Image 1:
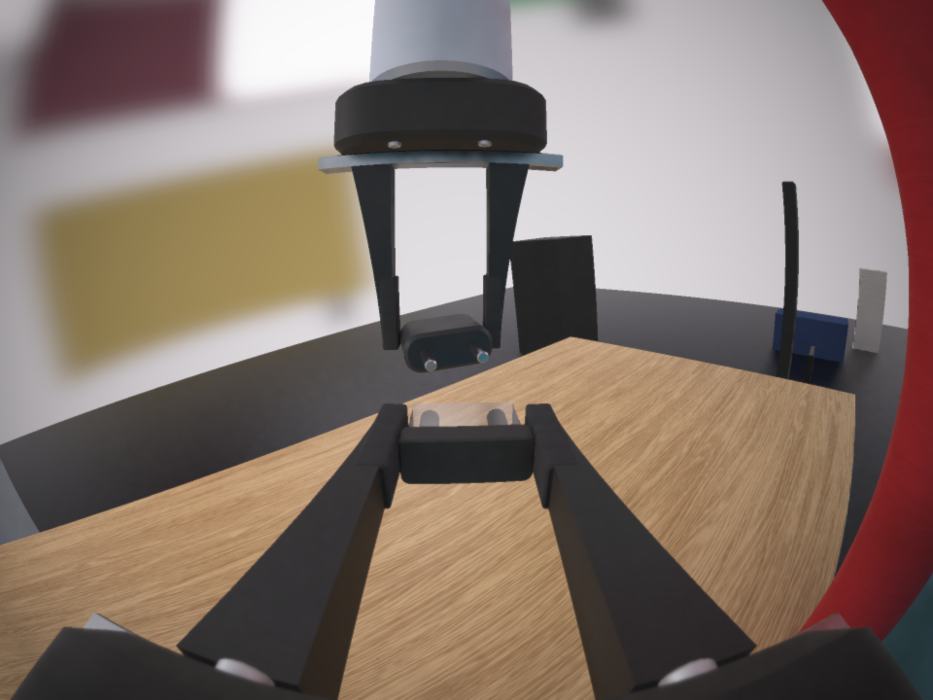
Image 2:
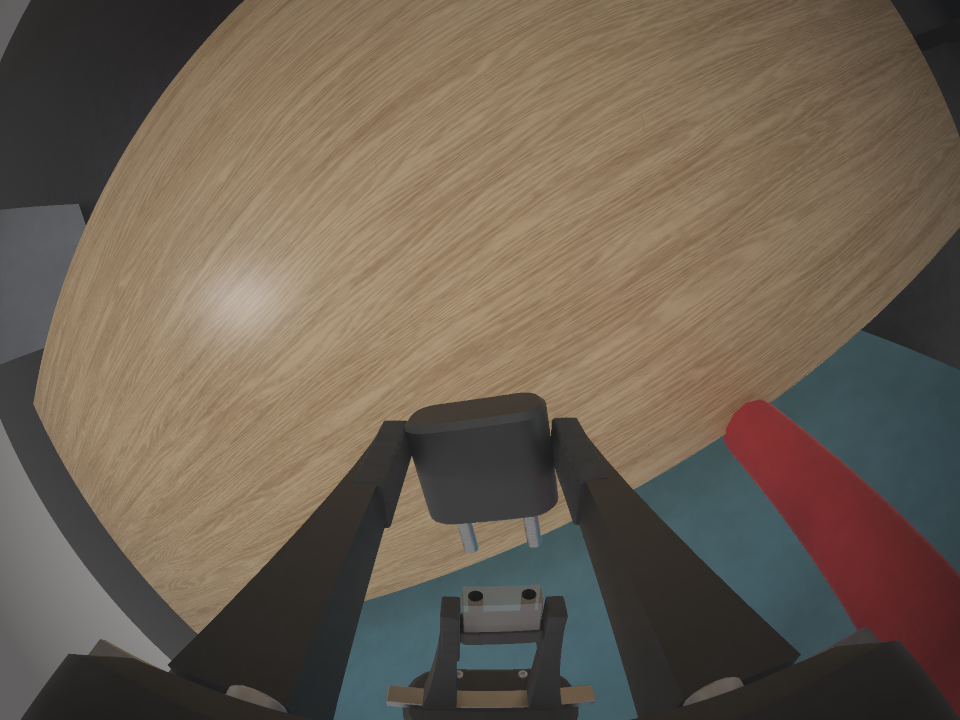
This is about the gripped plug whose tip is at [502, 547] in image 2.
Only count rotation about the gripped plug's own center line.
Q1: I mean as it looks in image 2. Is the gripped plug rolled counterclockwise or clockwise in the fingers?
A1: clockwise
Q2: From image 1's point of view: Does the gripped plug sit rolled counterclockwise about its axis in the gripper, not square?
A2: yes
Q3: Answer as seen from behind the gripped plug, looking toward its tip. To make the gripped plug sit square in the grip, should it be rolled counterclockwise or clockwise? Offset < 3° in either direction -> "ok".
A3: counterclockwise
